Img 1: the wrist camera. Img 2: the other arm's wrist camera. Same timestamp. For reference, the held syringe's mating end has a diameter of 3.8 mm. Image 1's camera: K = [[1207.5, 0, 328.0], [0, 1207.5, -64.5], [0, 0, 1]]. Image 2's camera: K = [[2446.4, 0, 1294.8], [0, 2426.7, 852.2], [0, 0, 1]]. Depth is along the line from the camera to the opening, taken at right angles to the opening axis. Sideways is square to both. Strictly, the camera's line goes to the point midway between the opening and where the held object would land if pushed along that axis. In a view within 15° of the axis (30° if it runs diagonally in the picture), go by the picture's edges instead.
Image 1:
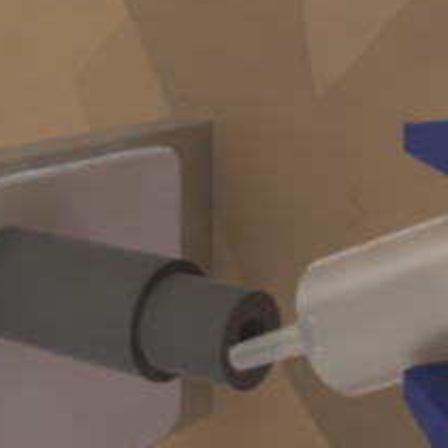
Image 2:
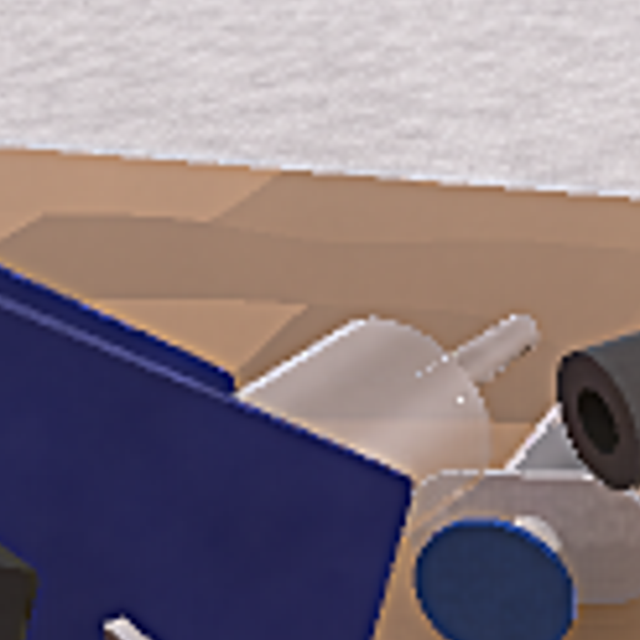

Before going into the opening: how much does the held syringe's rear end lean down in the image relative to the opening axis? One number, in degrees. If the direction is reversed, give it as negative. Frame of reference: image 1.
-23
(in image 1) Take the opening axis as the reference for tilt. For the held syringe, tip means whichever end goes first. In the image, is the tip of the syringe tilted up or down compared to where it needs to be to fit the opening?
down
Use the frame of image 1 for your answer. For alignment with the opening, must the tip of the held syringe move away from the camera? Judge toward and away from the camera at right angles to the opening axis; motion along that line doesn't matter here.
yes
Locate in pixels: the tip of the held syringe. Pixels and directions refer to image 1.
[237, 358]
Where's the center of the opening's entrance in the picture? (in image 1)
[252, 340]
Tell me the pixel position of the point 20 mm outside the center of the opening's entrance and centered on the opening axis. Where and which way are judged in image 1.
[371, 369]
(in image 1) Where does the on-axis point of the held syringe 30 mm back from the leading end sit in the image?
[424, 298]
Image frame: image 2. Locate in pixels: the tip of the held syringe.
[524, 330]
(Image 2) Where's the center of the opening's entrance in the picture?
[597, 422]
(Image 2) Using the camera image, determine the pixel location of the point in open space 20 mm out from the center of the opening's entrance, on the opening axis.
[406, 487]
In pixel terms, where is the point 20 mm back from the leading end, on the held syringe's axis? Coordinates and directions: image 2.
[387, 423]
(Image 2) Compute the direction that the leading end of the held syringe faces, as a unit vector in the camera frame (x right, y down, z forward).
[0.34, -0.56, 0.76]
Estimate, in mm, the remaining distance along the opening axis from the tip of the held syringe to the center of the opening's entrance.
7.1 mm
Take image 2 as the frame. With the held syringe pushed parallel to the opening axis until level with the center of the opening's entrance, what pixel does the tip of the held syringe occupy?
[592, 309]
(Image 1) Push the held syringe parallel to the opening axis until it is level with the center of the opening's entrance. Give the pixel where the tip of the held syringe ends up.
[195, 347]
